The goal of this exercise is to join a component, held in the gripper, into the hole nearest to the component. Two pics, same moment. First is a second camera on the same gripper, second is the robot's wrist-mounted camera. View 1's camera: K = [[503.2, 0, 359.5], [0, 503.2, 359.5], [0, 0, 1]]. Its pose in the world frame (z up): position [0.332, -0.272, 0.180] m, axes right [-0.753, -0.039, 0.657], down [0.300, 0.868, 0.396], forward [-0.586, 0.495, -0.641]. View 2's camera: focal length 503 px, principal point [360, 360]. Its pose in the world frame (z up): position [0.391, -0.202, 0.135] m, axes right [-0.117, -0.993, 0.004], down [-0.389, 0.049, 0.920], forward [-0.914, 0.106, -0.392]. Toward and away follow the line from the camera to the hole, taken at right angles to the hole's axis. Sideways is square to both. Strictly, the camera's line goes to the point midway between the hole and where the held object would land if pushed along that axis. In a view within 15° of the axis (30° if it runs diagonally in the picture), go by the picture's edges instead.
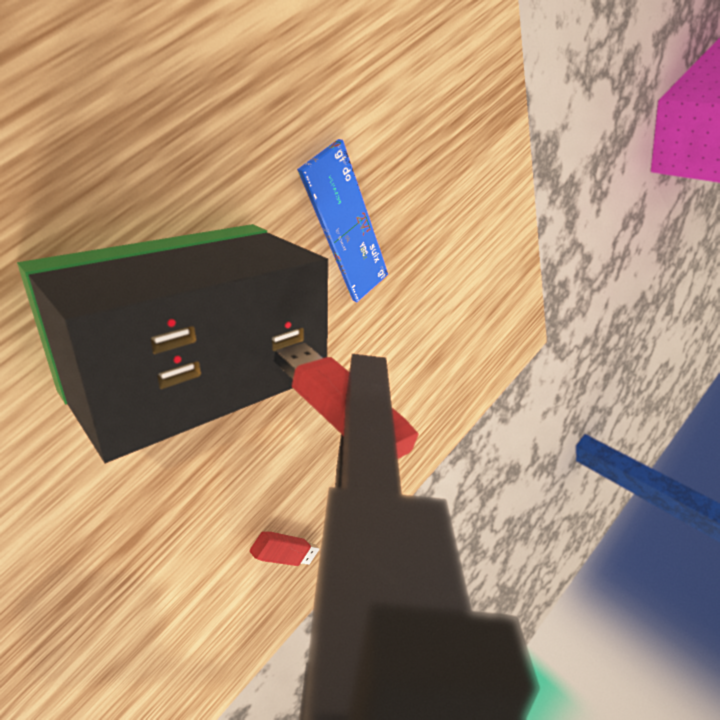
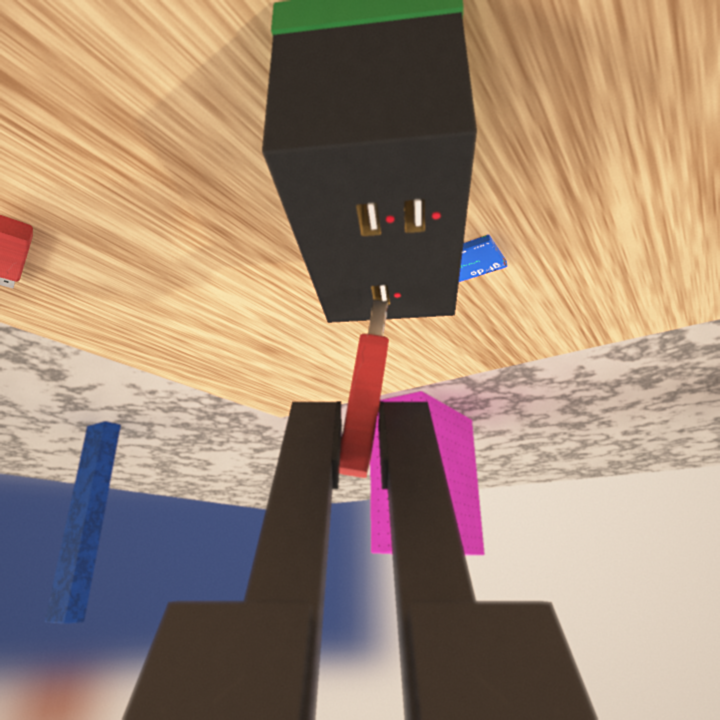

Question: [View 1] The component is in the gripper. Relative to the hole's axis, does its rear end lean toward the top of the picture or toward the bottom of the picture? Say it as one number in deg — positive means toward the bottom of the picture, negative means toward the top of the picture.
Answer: 6

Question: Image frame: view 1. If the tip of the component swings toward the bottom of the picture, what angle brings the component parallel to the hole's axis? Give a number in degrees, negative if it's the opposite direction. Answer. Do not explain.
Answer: 6

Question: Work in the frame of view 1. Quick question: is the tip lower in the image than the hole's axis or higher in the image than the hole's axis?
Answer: Lower

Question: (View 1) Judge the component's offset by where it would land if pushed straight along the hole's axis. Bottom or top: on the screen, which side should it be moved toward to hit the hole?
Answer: top

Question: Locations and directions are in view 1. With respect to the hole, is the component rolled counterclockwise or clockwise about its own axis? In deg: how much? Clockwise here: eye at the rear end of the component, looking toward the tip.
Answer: 7° clockwise

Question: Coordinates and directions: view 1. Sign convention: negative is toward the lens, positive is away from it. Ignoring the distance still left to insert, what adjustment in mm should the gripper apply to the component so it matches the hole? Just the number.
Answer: 3

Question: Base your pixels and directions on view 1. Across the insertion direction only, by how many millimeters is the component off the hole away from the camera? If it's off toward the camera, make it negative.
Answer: -3 mm

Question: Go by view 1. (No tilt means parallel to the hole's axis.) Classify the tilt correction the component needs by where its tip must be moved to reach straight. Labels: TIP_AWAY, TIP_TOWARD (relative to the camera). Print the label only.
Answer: TIP_AWAY

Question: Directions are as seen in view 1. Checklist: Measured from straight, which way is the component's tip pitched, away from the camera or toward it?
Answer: The tip is pitched 8° toward the camera.

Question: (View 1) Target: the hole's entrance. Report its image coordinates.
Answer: [288, 339]

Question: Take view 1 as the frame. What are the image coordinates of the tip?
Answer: [289, 351]

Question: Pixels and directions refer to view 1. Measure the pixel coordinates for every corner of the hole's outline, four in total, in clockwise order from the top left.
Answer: [271, 337], [303, 327], [303, 340], [272, 351]

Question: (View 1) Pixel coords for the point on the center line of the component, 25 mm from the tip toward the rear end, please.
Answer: [338, 394]

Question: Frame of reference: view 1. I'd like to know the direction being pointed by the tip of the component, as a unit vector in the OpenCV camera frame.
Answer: [-0.66, -0.53, 0.53]

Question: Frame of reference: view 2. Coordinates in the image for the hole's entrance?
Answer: [380, 295]

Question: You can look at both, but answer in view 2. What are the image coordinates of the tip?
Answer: [379, 308]

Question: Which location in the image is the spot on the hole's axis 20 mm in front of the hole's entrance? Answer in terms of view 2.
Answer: [382, 351]

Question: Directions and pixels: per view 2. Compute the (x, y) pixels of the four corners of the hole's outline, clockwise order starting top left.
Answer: [371, 286], [387, 285], [390, 304], [374, 305]

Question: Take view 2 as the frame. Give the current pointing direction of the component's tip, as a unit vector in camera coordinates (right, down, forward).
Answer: [0.16, -0.92, 0.34]

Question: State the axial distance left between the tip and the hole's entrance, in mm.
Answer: 7

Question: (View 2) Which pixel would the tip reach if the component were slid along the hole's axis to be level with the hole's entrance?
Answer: [379, 288]

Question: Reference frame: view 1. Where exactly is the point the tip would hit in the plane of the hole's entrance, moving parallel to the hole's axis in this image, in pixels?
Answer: [276, 343]

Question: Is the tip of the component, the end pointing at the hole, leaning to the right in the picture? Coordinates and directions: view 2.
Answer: Yes

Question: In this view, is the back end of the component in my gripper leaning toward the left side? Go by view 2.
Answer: Yes

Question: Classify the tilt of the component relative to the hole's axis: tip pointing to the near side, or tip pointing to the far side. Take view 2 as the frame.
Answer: Near side

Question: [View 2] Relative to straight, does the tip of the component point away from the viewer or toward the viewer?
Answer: toward
